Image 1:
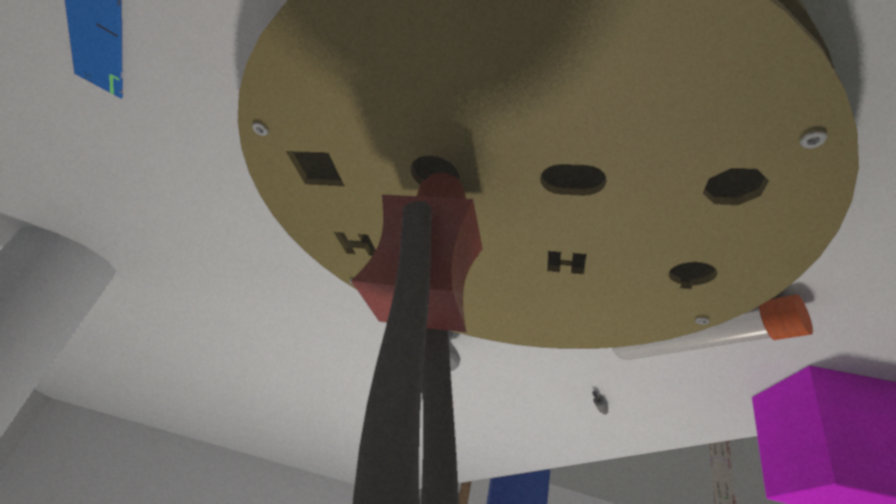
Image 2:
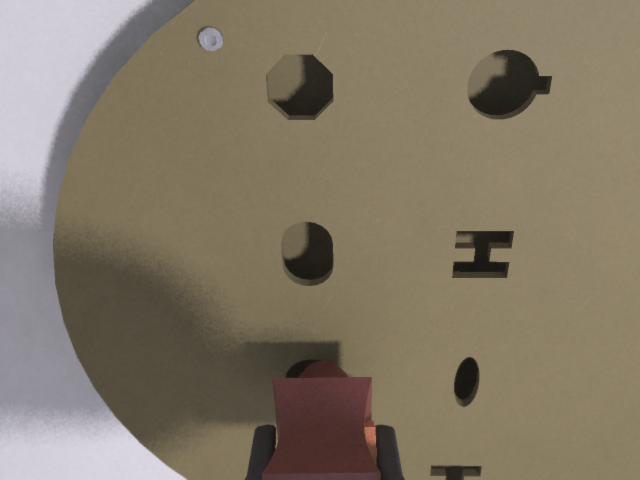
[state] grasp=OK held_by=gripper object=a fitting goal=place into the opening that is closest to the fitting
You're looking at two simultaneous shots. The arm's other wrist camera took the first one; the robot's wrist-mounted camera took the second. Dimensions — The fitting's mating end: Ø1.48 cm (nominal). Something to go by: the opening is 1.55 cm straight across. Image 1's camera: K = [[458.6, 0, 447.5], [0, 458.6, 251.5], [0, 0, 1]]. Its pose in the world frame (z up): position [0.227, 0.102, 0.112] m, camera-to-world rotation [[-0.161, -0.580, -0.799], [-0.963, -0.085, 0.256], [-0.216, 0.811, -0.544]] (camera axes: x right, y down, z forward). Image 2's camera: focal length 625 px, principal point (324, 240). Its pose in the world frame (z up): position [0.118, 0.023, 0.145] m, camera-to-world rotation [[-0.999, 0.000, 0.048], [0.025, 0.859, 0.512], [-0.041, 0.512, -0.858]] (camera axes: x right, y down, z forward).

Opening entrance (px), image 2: (313, 381)
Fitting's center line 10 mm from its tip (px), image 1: (438, 210)
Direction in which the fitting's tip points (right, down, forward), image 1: [0.20, -0.83, 0.52]
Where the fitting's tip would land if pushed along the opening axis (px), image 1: (445, 181)
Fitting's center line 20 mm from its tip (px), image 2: (323, 433)
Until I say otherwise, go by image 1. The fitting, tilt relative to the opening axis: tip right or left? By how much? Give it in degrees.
1.3° left
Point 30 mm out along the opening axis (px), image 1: (409, 254)
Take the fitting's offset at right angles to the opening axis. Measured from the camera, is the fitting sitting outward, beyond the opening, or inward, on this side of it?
Outward
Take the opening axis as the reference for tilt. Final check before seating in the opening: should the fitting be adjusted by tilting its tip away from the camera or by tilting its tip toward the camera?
It should be adjusted by tilting its tip 1.8° away from the camera.
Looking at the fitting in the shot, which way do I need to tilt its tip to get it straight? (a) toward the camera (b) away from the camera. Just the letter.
b
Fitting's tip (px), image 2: (323, 376)
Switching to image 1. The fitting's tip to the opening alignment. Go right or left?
Left
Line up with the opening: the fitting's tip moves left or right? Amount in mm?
3.9 mm left
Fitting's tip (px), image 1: (444, 185)
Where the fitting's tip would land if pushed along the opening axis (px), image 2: (324, 372)
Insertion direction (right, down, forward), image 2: [0.04, -0.51, 0.86]
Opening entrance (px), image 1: (434, 174)
